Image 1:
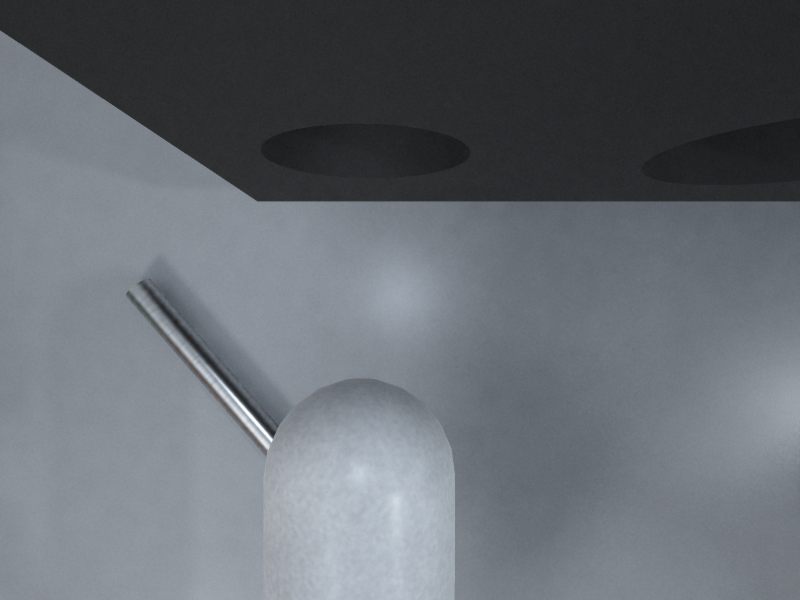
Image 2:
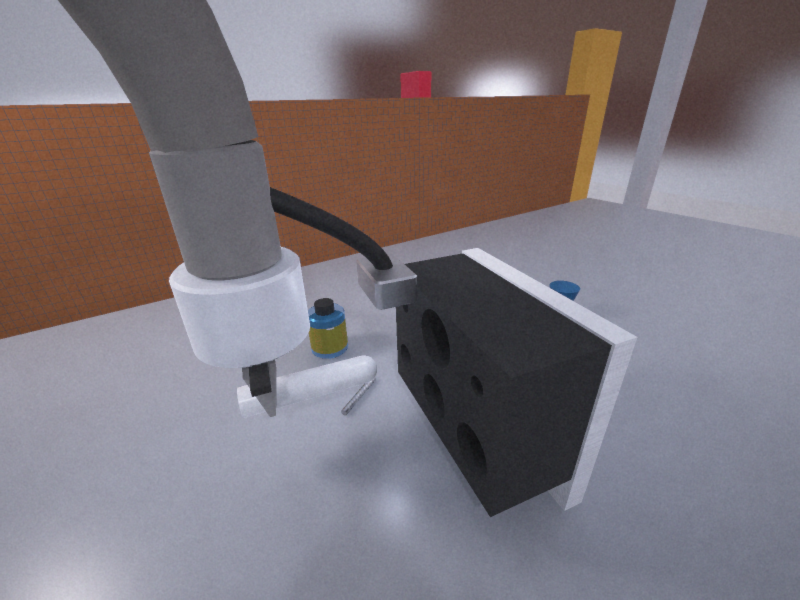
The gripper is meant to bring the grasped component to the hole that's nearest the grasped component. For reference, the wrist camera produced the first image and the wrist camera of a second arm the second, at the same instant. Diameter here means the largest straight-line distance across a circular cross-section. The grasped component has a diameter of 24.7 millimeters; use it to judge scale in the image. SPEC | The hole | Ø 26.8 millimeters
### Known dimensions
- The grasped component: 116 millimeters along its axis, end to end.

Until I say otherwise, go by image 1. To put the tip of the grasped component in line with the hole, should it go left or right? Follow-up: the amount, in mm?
0.8 mm right
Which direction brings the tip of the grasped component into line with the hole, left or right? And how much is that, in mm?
0.8 mm right
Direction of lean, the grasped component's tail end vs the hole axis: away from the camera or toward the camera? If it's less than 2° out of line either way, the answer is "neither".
neither
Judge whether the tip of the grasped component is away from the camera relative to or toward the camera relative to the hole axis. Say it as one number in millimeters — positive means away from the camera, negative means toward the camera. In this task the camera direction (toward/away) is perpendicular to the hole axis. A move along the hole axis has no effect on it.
0.6
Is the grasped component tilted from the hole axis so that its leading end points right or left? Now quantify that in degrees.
0°
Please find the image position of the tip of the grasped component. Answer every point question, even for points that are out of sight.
x=360, y=381
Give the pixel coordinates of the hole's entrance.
x=366, y=156
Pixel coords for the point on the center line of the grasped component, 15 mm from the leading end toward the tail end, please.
x=360, y=495
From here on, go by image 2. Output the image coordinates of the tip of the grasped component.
x=376, y=365
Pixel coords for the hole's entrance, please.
x=406, y=357
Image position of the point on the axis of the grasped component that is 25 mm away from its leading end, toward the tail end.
x=349, y=373
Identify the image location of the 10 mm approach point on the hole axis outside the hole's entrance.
x=396, y=360
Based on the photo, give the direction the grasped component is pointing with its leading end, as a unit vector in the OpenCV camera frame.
[0.93, -0.20, 0.32]
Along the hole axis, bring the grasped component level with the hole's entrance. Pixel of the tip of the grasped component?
x=405, y=357
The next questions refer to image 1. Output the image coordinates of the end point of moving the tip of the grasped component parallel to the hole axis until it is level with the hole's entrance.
x=360, y=157
